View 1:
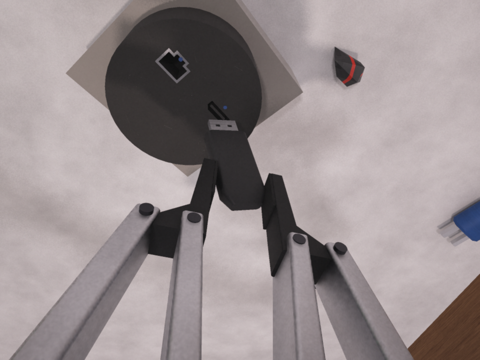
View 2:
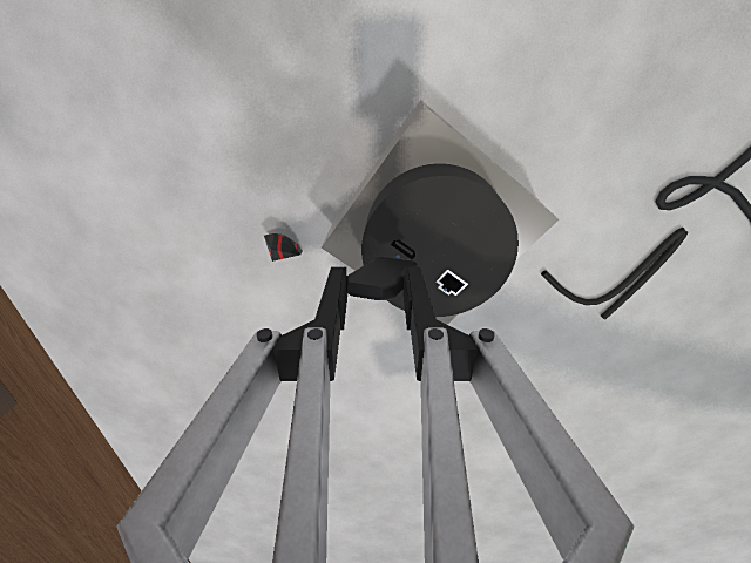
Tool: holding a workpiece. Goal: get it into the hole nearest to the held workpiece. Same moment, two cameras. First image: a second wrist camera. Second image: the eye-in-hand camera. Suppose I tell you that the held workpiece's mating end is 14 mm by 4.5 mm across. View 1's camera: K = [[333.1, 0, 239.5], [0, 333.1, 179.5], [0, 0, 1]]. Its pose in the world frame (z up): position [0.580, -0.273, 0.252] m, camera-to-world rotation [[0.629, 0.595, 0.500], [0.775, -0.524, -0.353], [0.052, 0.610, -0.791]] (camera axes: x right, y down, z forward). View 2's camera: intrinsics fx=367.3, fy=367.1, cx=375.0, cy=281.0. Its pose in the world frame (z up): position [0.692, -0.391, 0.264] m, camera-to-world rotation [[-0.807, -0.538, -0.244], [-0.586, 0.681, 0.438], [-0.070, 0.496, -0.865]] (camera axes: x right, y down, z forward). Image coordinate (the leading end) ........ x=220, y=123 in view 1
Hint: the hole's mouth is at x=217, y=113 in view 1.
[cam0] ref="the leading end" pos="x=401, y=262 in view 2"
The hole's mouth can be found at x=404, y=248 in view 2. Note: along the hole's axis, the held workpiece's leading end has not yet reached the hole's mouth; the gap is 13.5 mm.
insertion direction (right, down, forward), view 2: [0.07, -0.50, 0.87]
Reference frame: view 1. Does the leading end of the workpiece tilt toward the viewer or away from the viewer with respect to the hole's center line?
toward
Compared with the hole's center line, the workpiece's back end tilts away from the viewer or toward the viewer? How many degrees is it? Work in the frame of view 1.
away, 17°
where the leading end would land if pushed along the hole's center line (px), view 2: x=401, y=251
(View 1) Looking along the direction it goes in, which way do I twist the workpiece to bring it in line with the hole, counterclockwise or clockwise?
Twist it 36° clockwise.
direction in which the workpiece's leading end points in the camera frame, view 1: [-0.25, -0.80, 0.55]
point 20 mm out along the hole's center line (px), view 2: x=404, y=266
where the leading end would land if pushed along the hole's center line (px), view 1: x=220, y=111
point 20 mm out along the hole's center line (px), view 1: x=217, y=131
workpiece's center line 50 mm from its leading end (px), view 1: x=246, y=205
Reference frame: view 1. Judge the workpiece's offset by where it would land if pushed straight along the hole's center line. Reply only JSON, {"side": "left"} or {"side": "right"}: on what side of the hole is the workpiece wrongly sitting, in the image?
{"side": "right"}
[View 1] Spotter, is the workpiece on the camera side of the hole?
Yes
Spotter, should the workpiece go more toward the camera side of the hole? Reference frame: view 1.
No
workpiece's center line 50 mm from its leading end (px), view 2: x=365, y=290
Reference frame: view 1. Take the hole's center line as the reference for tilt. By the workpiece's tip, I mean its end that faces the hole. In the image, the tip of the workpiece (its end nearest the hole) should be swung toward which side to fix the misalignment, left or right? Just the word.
right
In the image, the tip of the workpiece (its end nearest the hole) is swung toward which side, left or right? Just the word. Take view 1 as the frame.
left
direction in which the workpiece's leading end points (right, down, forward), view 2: [0.33, -0.25, 0.91]
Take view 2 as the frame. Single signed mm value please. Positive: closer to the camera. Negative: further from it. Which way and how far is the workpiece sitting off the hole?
-1.4
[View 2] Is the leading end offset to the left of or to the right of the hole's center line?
left
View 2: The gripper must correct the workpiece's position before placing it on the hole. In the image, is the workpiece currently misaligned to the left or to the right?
To the left
